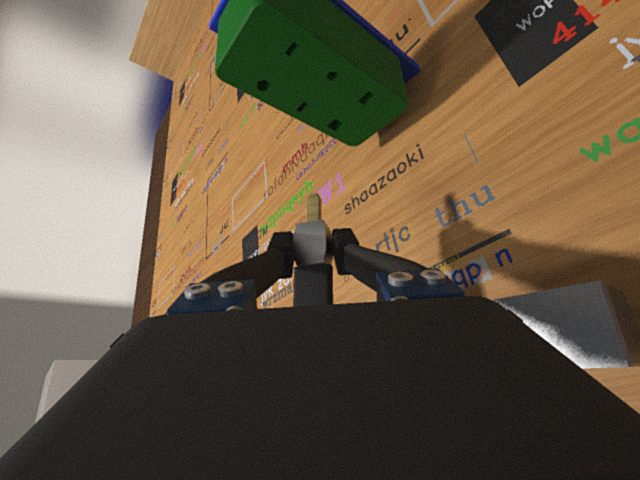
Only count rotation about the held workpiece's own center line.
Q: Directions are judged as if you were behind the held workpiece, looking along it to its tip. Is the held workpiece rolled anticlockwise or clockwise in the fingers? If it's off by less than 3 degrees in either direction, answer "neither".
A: Anticlockwise

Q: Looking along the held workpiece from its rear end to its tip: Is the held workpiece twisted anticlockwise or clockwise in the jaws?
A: Anticlockwise
